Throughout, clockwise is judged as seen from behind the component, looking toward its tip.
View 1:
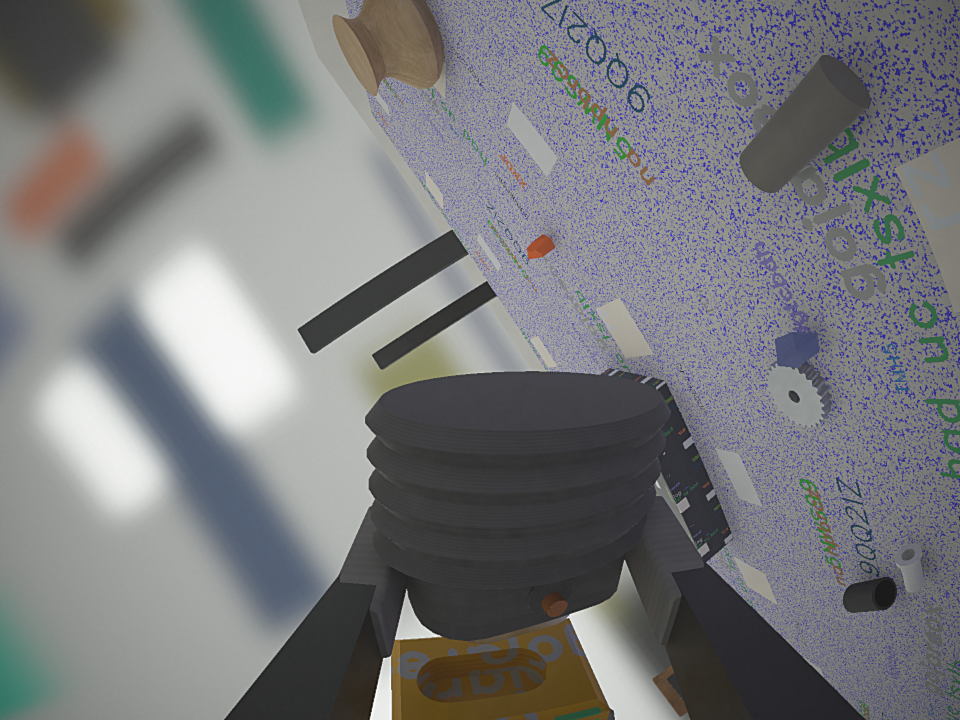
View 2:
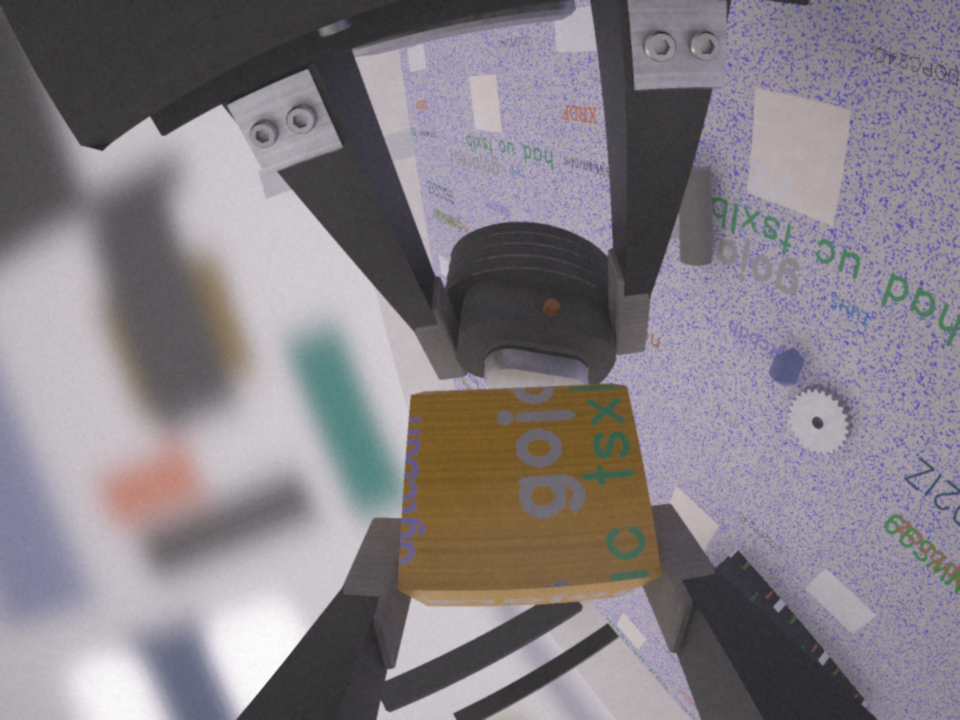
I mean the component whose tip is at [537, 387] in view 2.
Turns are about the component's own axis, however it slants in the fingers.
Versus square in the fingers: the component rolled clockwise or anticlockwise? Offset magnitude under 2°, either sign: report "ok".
anticlockwise
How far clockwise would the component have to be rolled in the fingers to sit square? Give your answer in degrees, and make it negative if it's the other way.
+23
